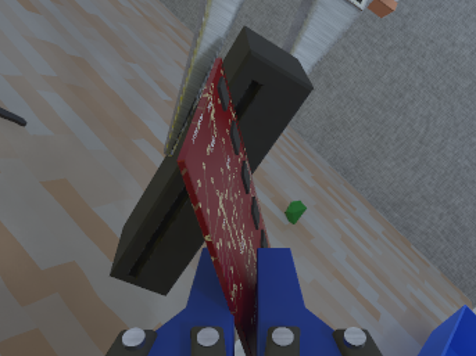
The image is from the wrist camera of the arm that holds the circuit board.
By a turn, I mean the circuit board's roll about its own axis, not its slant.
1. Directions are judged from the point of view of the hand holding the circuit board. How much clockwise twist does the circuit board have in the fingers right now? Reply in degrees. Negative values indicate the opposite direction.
-13
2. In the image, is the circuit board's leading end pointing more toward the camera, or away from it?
away
